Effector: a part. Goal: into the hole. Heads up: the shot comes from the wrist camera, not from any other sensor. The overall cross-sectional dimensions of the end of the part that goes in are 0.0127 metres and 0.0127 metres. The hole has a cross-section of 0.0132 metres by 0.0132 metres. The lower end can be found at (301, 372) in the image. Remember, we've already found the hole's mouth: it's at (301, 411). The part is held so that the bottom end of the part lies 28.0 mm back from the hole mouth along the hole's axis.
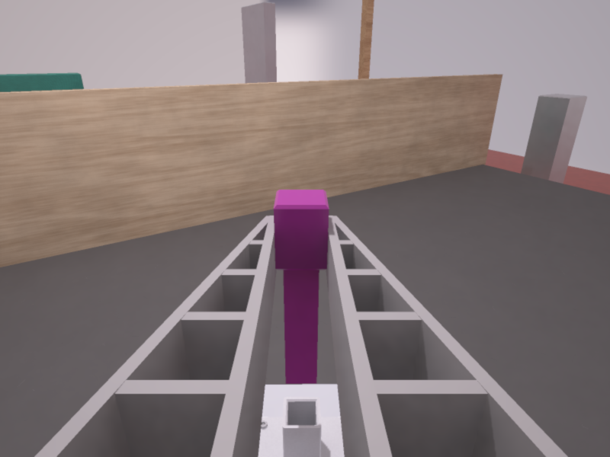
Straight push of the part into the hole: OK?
Not yet. Shift the part 4.5 mm farther from the camera. Then slide it straight in.
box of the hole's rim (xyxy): [287, 400, 316, 424]
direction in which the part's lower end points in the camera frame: [0.00, 0.91, 0.41]
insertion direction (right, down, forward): [0.00, 0.91, 0.41]
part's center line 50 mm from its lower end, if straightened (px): (301, 268)
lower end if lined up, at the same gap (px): (301, 364)
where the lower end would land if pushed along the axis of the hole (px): (301, 420)
